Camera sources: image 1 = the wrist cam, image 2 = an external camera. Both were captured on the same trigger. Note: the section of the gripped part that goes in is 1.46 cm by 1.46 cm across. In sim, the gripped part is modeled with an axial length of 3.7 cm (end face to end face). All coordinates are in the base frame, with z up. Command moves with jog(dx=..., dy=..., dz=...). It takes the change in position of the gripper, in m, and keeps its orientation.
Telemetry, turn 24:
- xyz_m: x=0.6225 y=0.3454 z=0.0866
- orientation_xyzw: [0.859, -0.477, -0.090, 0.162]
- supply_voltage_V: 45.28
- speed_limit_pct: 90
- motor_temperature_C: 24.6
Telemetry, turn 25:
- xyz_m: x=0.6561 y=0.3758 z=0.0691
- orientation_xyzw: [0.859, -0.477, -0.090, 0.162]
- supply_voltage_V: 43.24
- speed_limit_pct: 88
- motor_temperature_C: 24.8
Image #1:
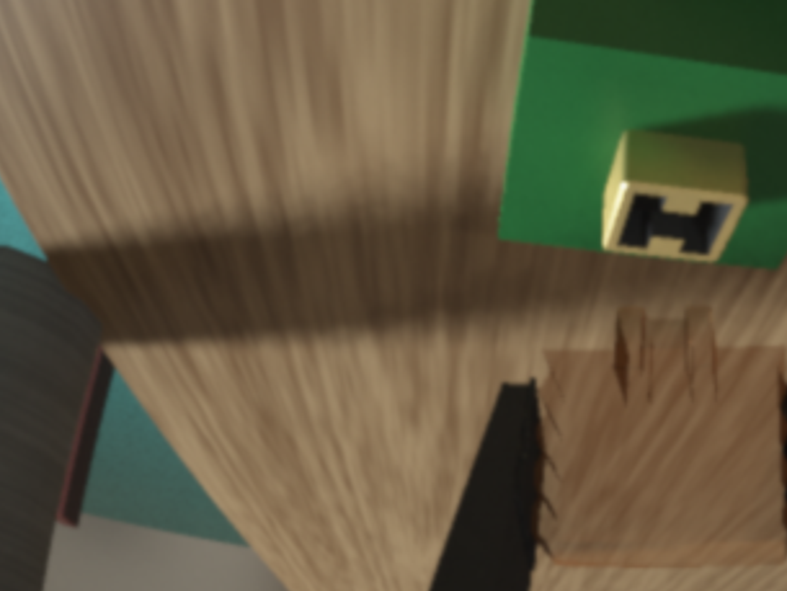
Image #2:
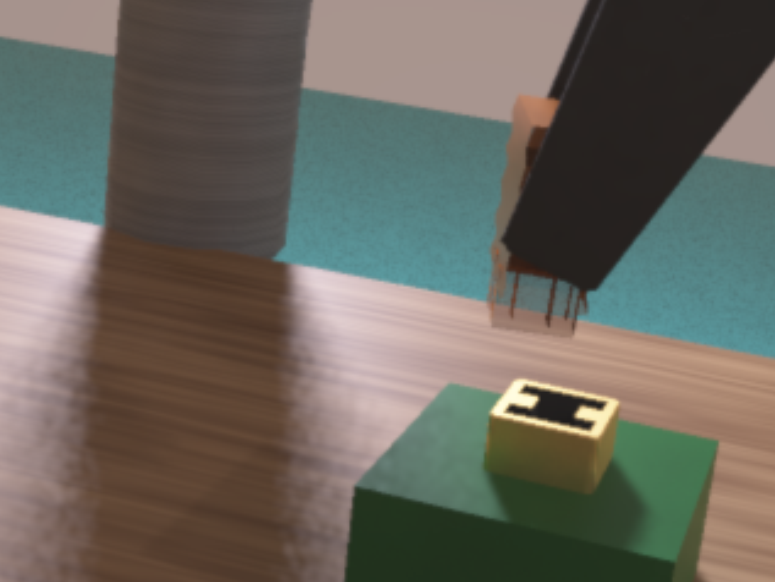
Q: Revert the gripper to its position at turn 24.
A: jog(dx=-0.0336, dy=-0.0304, dz=0.0175)
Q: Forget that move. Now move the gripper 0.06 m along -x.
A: jog(dx=-0.0600, dy=0.0000, dz=0.0000)
